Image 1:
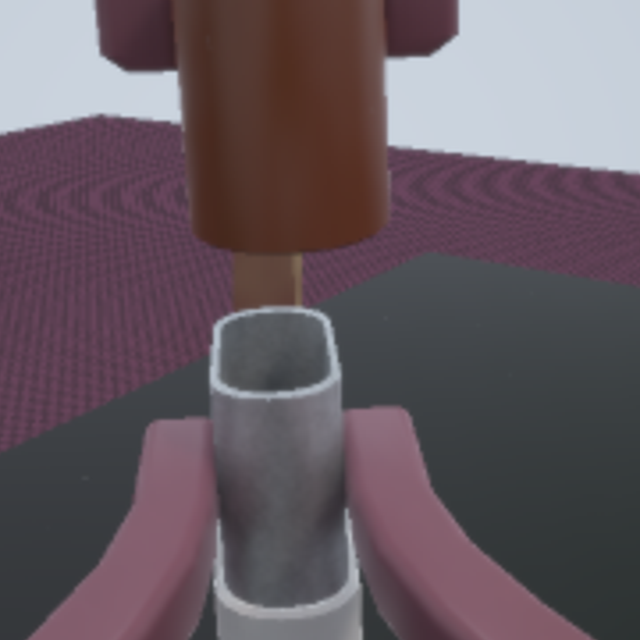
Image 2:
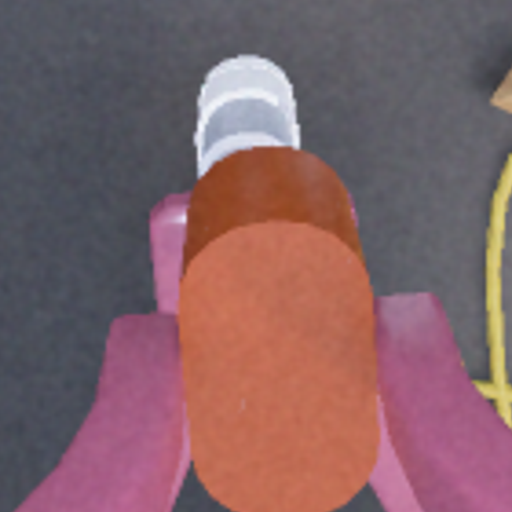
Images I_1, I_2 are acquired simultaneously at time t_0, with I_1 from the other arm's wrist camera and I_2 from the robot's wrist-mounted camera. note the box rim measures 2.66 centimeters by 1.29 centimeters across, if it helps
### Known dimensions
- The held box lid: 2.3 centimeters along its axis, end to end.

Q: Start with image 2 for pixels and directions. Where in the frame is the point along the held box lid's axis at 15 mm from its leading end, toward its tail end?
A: (277, 338)
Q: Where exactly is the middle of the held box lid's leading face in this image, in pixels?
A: (273, 277)
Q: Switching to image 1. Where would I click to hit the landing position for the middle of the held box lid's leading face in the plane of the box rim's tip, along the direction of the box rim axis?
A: (294, 348)
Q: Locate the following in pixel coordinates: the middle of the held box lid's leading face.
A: (286, 198)
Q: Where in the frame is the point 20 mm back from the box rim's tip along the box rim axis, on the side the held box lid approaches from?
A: (262, 161)
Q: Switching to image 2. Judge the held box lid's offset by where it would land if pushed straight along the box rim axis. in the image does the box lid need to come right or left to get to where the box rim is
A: left
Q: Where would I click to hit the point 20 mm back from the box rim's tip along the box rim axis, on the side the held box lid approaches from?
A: (254, 289)
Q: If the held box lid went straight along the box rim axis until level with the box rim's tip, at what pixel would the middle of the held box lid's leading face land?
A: (269, 234)
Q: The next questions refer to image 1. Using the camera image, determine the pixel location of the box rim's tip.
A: (273, 348)
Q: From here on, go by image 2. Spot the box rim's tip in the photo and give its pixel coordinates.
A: (252, 233)
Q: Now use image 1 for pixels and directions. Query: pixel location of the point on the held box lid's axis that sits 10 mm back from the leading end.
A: (281, 101)
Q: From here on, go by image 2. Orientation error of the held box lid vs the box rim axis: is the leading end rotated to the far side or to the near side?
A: Near side
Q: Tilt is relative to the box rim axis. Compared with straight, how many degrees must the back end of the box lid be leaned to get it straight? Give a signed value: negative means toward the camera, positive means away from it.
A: -4°
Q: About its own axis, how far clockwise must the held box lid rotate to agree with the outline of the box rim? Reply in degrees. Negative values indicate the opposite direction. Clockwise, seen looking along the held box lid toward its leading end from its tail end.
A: 0
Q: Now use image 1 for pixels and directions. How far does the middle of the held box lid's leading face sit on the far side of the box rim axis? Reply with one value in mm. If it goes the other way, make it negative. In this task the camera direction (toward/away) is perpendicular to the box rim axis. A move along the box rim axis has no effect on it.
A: -0.3
